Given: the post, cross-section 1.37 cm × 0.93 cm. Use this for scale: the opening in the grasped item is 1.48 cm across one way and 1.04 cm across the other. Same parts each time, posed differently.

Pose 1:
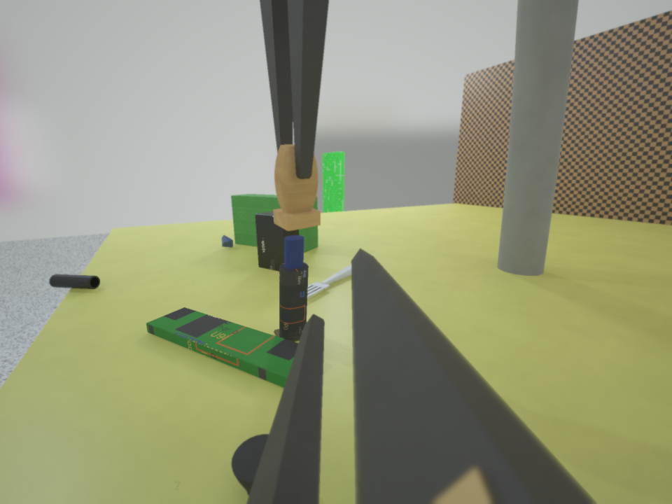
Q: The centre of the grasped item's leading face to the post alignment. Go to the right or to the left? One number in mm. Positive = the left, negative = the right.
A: 1.7
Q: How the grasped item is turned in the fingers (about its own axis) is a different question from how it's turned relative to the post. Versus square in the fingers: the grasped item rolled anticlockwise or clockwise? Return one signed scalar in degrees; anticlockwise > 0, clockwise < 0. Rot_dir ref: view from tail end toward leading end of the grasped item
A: 10
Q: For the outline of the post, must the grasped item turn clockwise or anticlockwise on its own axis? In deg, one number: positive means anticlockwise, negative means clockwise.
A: -10

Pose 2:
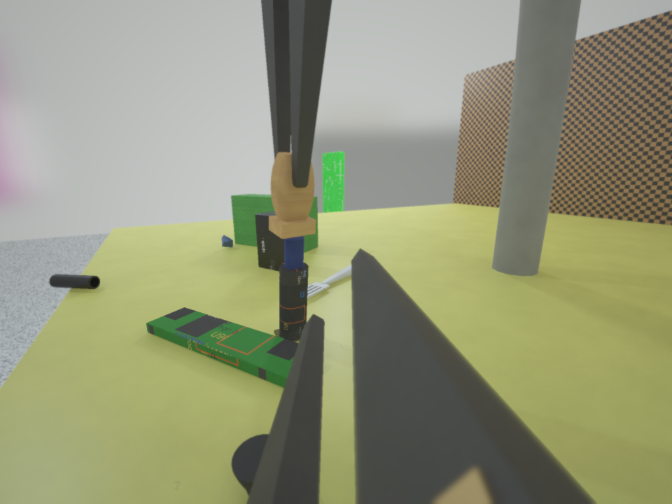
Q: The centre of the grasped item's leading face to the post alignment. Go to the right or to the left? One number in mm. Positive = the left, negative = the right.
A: -1.7
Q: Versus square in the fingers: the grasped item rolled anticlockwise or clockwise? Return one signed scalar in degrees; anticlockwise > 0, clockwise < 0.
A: 9
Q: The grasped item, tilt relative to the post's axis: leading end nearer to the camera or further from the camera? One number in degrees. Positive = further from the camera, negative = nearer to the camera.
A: 0
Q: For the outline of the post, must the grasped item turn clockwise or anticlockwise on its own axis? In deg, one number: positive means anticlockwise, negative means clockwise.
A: -9

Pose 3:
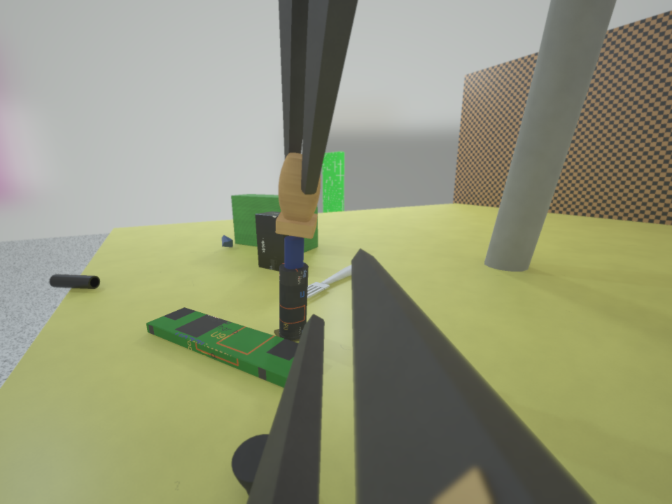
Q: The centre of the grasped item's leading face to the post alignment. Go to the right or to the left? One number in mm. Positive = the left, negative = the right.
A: 1.4
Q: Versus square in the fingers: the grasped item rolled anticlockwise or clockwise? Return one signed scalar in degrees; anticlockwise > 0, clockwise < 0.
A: -31
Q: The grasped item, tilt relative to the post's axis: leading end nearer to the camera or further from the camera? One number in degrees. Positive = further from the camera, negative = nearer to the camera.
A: 9
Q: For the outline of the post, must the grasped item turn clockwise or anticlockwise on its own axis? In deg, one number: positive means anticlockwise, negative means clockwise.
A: 31

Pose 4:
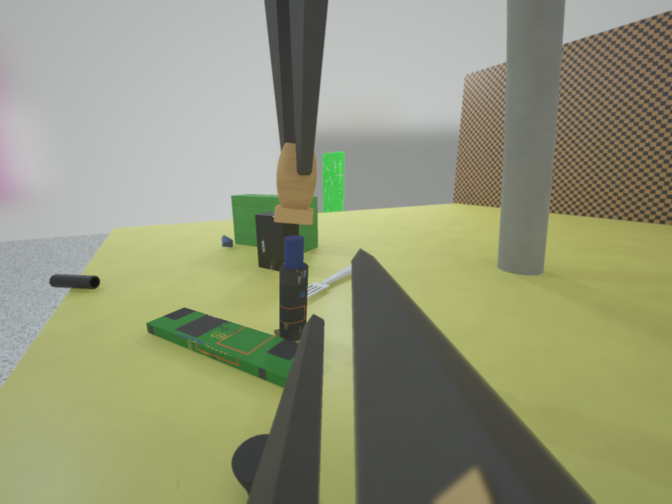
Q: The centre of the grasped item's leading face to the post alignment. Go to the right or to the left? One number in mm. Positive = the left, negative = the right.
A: -0.7
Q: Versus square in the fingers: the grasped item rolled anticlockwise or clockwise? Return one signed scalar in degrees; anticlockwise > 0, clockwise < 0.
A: -21
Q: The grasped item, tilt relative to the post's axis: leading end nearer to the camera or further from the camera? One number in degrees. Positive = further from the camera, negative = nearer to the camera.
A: -8
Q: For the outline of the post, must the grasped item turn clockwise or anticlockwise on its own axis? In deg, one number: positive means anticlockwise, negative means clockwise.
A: 21

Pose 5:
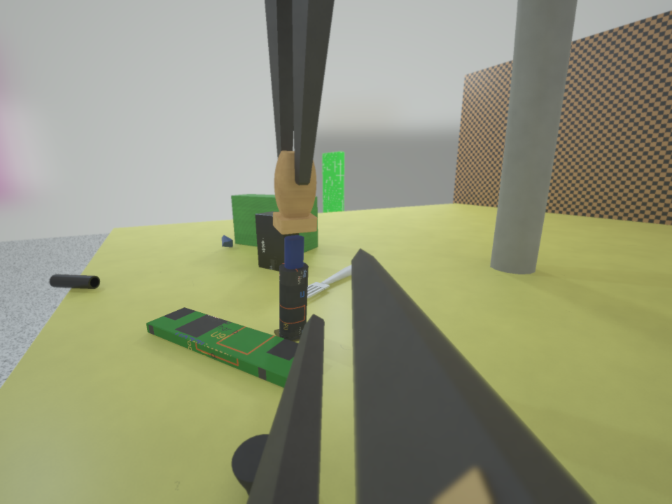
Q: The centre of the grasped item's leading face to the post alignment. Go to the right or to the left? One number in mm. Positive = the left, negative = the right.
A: 0.0
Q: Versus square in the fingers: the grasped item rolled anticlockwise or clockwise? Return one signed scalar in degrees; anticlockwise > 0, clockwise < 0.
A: 0
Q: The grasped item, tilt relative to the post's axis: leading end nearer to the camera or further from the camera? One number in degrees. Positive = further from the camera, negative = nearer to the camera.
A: 0
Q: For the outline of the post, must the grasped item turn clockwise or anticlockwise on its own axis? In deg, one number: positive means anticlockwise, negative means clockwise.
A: 0

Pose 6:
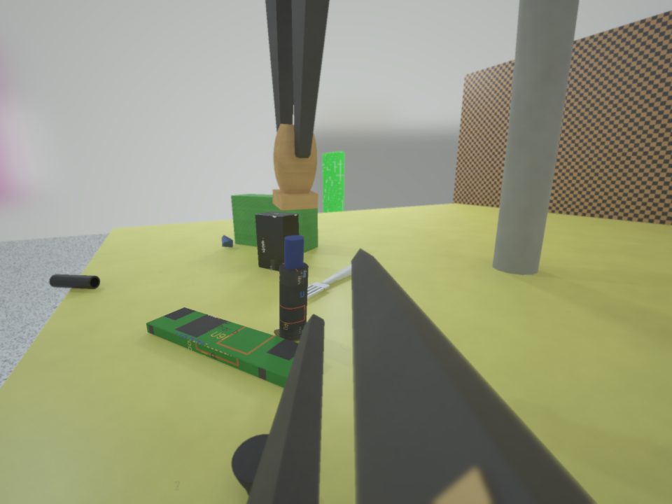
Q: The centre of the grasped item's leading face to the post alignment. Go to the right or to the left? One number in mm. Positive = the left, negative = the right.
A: -0.1
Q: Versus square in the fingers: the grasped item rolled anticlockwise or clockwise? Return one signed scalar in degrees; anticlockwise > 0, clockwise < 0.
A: 0
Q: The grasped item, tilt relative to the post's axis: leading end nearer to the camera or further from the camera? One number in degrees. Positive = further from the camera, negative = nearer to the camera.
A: 0
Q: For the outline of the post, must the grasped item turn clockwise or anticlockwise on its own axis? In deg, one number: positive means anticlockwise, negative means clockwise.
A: 0

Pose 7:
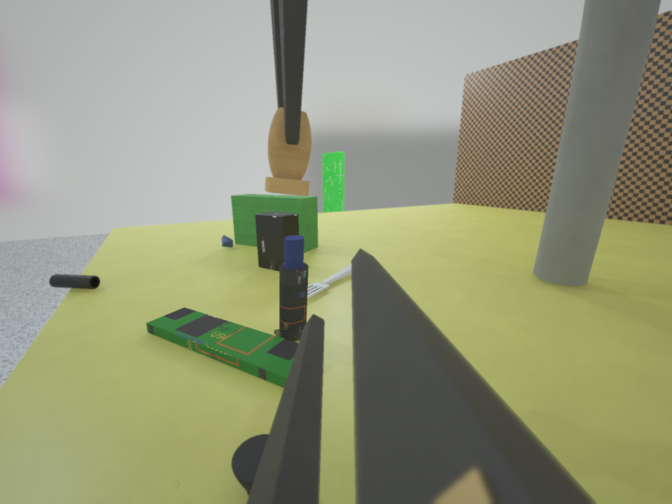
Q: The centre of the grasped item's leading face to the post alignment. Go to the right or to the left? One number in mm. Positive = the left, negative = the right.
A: -5.8
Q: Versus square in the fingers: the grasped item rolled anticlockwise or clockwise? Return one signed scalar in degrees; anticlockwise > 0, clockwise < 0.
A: 3
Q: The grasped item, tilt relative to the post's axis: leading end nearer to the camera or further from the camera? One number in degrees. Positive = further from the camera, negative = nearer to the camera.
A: -9
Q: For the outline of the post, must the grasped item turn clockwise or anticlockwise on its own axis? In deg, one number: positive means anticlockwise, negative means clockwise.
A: 8

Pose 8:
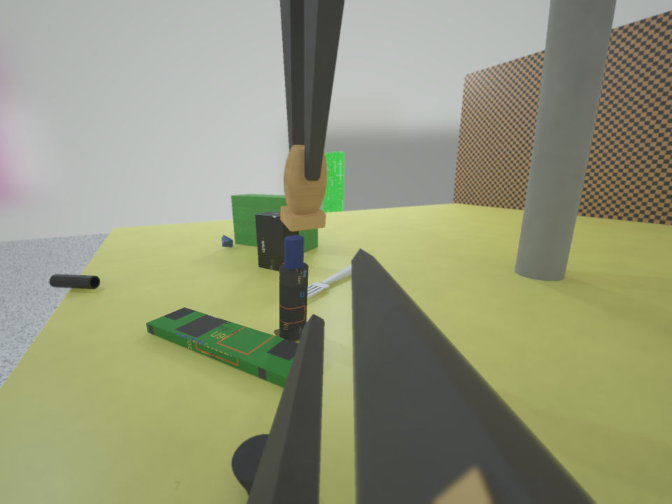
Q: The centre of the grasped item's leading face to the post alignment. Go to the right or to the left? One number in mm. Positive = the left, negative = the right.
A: 5.2
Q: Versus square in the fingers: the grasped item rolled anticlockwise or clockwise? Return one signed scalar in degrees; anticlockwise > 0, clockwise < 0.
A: 7
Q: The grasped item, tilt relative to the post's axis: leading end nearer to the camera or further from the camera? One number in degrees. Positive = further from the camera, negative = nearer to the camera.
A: 7
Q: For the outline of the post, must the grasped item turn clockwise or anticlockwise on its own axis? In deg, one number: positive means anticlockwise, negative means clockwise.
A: -2
